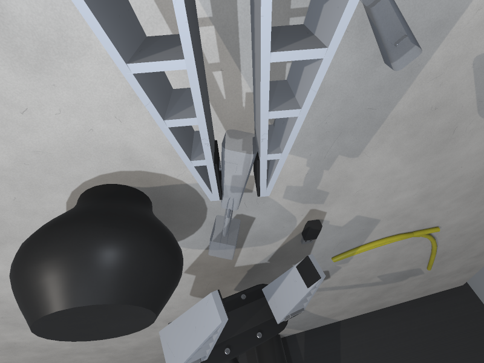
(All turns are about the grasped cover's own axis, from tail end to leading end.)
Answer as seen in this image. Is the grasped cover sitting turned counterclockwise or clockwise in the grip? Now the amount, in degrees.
clockwise, 12°

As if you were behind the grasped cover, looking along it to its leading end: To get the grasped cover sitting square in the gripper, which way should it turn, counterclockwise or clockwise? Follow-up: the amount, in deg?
counterclockwise, 12°

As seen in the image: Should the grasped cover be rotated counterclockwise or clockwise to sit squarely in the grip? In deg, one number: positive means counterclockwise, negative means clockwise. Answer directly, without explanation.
12
